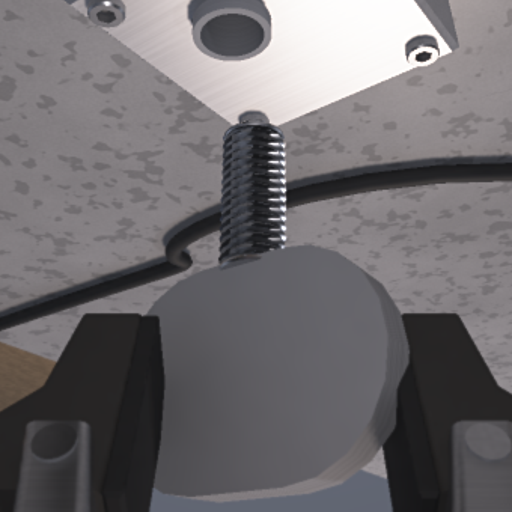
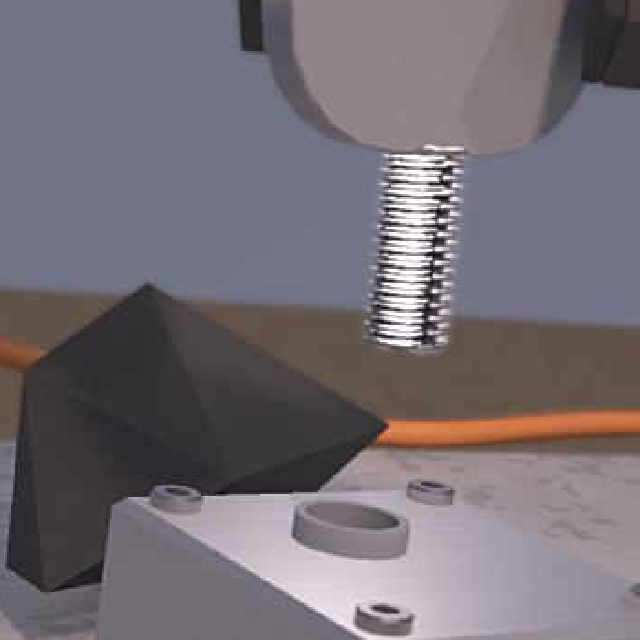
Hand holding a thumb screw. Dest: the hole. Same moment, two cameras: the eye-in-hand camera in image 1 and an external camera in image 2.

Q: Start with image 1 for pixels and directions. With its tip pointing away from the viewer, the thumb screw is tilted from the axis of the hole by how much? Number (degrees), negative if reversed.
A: 0.0
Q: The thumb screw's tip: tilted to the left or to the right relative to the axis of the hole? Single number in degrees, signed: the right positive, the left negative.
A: 2.8
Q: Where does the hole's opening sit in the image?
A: (232, 35)
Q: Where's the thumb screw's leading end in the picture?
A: (254, 136)
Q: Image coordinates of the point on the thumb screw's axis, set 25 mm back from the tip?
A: (252, 285)
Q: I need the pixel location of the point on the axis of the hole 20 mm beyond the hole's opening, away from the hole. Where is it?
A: (235, 132)
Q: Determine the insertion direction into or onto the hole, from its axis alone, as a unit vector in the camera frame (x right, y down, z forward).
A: [-0.05, -0.85, 0.52]
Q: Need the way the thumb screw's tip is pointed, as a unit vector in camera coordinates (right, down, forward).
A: [0.00, -0.85, 0.52]
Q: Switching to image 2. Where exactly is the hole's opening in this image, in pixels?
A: (352, 515)
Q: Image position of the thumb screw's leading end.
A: (405, 345)
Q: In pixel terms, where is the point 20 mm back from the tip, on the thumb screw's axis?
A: (423, 171)
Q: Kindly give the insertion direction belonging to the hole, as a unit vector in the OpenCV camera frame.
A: [-0.14, 0.97, 0.21]
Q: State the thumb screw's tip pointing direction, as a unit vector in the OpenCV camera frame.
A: [-0.10, 0.97, 0.21]
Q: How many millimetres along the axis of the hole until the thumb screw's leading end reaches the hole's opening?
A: 21 mm
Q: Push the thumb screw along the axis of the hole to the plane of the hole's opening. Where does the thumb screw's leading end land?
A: (378, 519)
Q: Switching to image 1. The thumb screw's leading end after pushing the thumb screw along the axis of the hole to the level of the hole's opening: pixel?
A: (249, 35)
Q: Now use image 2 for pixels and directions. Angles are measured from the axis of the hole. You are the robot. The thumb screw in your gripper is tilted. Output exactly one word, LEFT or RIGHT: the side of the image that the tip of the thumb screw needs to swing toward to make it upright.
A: LEFT
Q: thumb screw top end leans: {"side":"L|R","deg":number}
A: {"side":"L","deg":2.8}
